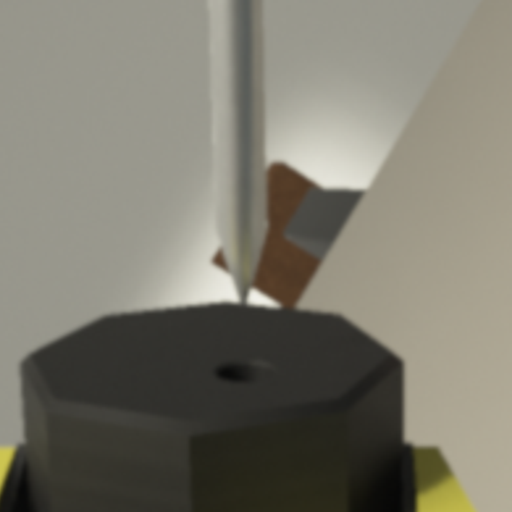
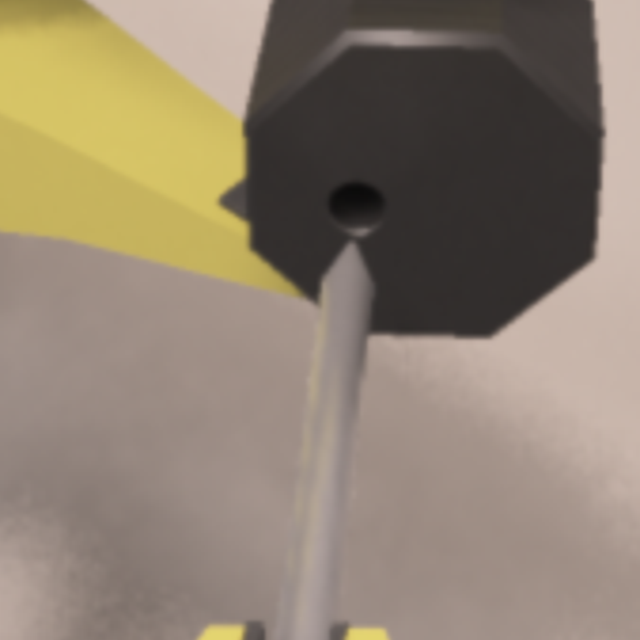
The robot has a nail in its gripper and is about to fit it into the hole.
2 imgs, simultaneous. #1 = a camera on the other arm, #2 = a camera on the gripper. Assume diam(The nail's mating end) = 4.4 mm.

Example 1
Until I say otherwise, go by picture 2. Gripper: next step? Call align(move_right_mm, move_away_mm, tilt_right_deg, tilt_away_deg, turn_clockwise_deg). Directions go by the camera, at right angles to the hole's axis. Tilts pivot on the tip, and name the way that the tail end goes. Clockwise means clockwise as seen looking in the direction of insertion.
align(0.0, 0.0, 0, 0, 0)
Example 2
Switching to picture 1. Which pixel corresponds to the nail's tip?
[243, 303]
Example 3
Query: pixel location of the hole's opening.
[245, 371]
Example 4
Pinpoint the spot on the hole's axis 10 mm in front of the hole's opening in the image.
[242, 260]
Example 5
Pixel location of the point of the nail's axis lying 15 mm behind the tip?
[239, 131]
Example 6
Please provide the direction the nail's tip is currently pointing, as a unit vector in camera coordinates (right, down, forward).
[0.01, 0.98, 0.22]
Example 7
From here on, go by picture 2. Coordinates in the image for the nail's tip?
[352, 245]
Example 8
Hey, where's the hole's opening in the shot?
[356, 207]
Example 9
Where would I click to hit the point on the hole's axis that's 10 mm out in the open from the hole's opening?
[349, 269]
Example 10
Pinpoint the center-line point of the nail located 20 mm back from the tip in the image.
[336, 382]
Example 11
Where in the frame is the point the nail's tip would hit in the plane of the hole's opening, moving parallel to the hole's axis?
[356, 207]
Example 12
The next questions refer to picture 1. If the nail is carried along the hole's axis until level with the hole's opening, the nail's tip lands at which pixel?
[245, 370]
